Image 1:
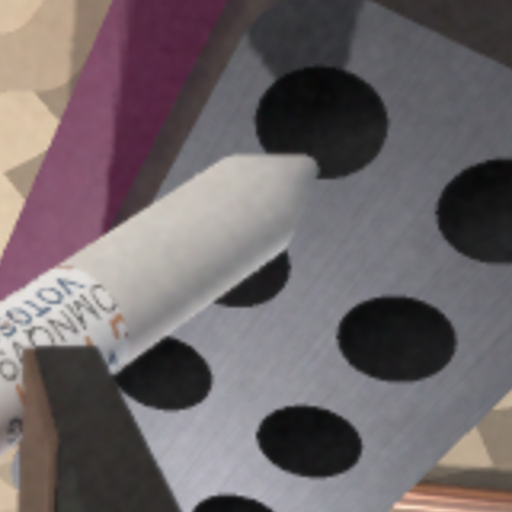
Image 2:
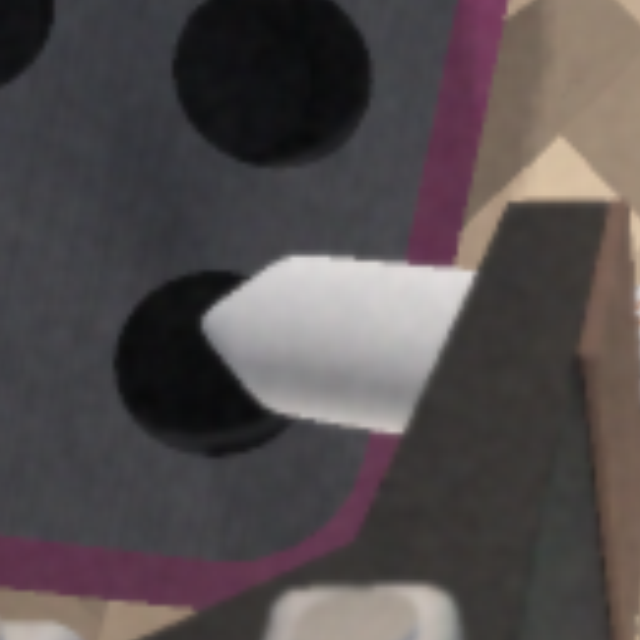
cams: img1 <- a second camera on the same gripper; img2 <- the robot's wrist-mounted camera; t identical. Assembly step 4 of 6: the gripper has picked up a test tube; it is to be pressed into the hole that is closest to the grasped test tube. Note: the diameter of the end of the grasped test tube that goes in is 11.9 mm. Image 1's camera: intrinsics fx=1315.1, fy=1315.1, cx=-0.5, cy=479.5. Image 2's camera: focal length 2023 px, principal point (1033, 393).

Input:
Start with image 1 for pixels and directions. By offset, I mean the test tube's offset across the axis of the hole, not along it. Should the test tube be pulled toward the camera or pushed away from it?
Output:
pulled
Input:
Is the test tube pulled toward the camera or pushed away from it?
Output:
pushed
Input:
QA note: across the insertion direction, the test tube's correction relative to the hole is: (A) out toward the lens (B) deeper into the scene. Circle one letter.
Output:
A
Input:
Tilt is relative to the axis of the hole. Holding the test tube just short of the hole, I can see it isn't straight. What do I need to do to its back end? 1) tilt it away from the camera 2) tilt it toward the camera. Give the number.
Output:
1
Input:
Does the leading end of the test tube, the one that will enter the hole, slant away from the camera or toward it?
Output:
away
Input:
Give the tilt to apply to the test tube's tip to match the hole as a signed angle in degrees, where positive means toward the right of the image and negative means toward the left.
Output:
-27°
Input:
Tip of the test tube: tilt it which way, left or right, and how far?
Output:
27° to the left
